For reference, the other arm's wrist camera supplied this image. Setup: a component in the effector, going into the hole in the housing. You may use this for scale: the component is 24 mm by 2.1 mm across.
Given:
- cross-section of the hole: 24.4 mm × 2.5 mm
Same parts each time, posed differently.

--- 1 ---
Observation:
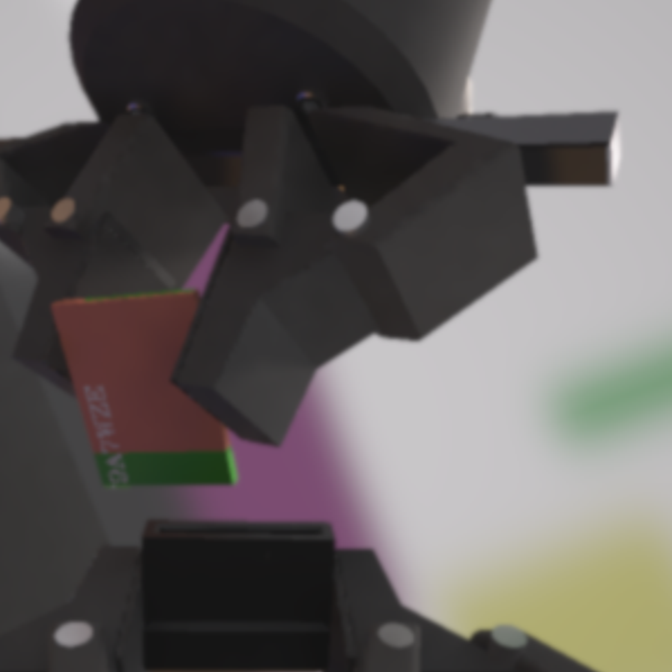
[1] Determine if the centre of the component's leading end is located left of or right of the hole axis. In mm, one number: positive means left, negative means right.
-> 11.3
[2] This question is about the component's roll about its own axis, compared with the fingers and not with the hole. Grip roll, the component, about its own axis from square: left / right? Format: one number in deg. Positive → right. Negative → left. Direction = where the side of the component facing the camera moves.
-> 14
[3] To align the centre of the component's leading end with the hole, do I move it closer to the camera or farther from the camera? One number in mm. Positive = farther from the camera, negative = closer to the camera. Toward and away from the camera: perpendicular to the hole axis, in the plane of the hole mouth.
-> -12.9
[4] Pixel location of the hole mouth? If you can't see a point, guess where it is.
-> (239, 529)
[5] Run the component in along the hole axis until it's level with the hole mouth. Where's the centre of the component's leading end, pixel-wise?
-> (169, 500)

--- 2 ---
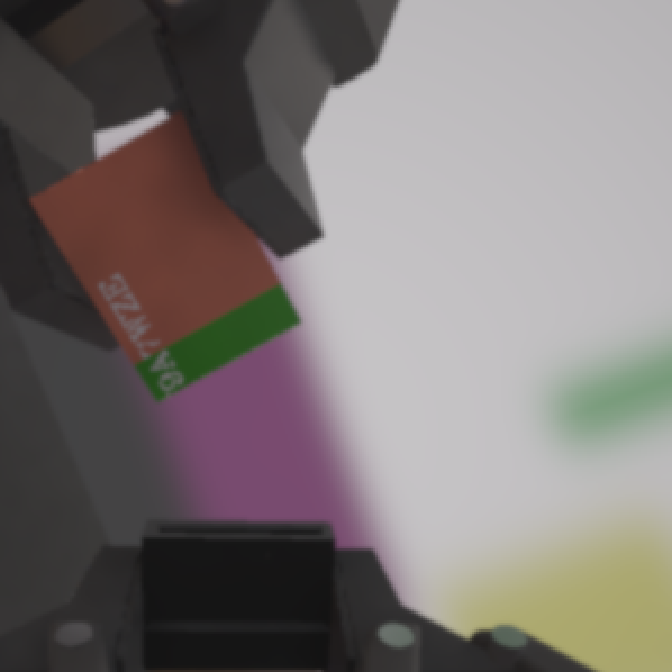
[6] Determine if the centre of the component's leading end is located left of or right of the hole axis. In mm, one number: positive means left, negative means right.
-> 2.0
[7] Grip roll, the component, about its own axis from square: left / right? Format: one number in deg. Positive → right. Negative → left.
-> 11
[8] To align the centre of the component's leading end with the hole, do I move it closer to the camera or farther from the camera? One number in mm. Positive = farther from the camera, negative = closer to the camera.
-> -0.6
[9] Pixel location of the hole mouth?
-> (239, 529)
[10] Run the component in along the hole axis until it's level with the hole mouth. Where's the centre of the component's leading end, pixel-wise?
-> (226, 527)

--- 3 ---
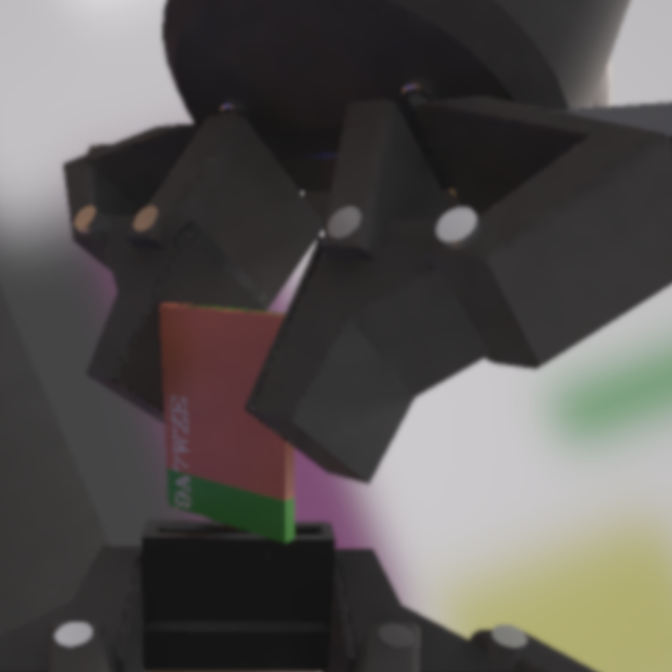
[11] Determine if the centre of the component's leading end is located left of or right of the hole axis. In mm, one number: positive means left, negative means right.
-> 1.9
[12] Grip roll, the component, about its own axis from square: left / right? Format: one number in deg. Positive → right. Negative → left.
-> 0
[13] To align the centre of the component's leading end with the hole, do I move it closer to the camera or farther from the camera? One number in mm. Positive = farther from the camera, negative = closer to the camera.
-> 1.1
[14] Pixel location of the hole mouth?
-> (239, 529)
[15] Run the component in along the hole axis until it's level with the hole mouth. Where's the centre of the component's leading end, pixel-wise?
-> (227, 531)

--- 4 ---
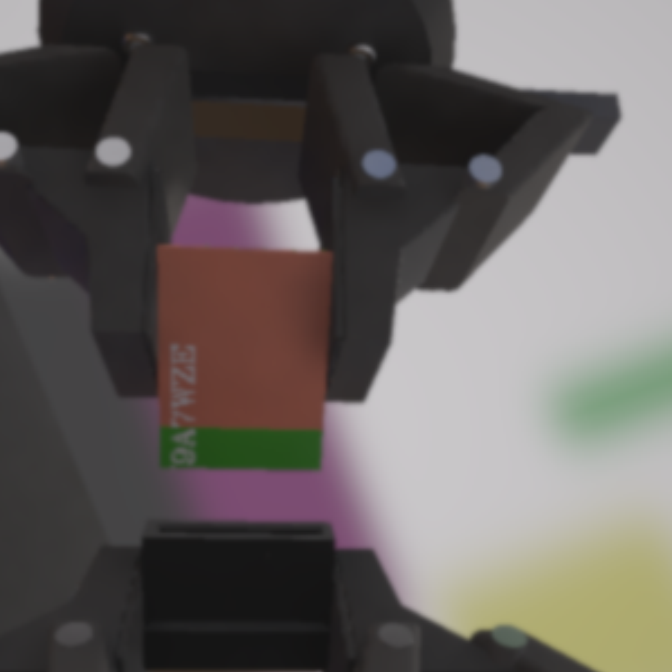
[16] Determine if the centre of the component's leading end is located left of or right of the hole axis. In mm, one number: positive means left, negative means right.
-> 0.0
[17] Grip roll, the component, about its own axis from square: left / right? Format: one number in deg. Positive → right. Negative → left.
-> 0
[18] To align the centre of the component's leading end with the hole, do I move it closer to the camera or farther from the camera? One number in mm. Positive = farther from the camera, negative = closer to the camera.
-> 0.0
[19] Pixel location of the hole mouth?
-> (239, 529)
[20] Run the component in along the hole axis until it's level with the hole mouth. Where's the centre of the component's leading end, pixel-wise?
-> (239, 529)
